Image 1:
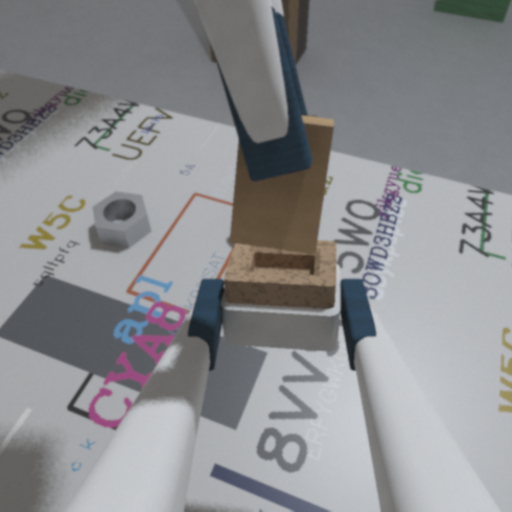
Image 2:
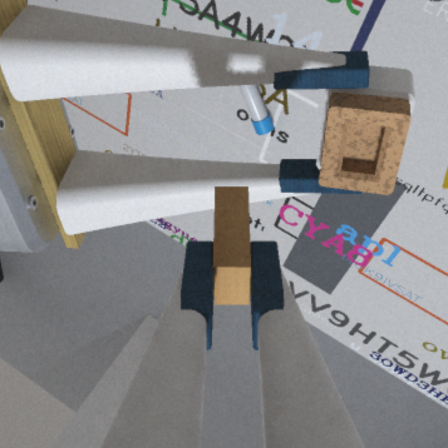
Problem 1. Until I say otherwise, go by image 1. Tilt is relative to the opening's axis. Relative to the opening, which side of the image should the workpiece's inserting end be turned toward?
Right

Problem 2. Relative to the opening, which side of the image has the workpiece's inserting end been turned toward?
Left

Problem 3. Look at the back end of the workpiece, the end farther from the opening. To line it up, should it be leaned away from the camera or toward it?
Toward it

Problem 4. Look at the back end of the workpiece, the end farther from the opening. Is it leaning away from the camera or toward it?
Away

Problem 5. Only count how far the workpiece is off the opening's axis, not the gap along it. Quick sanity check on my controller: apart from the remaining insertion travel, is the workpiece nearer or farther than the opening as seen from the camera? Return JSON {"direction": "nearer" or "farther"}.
{"direction": "nearer"}

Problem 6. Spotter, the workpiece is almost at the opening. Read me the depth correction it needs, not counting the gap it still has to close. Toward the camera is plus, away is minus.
-35.0 mm

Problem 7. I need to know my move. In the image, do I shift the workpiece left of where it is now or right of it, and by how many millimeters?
Right of it, 2.0 mm

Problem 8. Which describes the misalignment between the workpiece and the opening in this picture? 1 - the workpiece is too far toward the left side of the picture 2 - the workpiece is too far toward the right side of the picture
1

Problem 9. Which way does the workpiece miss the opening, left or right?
left
